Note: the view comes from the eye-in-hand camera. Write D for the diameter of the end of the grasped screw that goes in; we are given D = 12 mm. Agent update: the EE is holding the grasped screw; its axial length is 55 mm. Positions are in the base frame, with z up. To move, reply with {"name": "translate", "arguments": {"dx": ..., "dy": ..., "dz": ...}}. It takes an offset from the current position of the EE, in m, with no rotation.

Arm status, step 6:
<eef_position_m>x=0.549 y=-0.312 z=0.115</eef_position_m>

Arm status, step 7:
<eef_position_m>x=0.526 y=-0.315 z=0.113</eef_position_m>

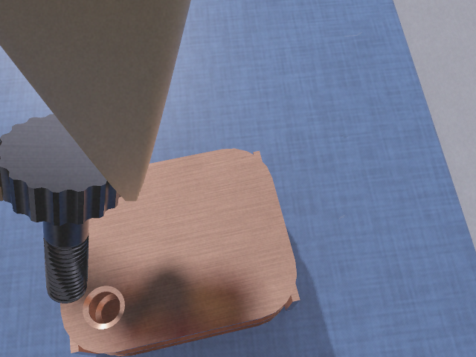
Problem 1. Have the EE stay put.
{"name": "translate", "arguments": {"dx": 0.000, "dy": 0.000, "dz": 0.000}}
